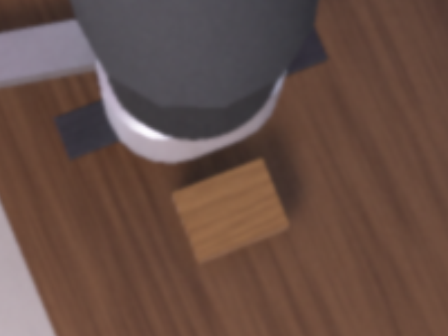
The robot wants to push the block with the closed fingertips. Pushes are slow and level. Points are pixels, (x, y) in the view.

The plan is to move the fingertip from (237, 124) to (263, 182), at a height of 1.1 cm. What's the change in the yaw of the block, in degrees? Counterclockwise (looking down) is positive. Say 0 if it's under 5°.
-37
